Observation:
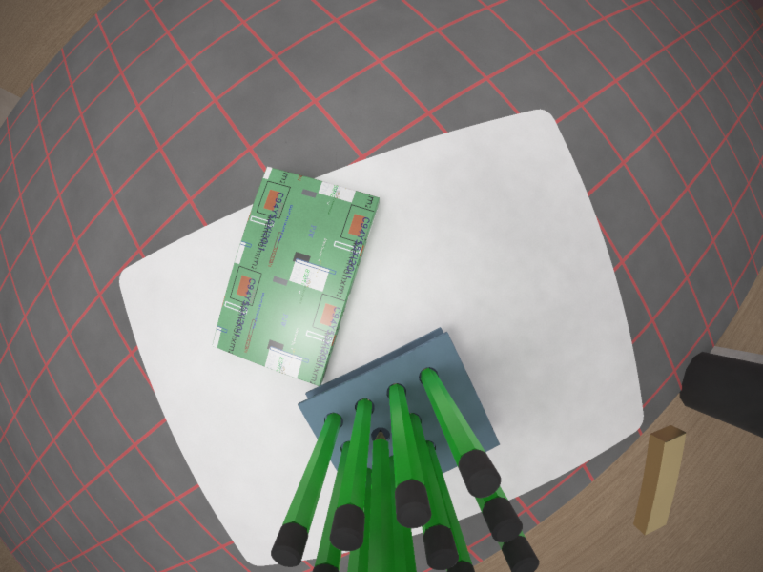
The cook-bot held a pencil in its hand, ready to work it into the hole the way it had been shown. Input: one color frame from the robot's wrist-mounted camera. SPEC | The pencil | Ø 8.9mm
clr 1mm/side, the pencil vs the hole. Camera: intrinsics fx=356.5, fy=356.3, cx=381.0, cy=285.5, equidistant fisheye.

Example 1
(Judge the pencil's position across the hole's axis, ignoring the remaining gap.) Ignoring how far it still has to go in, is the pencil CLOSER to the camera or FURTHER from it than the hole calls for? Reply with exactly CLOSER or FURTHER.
CLOSER
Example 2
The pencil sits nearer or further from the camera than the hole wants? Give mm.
Nearer, 4.2 mm.
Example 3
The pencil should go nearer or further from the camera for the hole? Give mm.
Further, 4.2 mm.
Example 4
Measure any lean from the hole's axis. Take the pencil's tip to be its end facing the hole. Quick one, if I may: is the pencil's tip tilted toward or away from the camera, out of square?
Toward
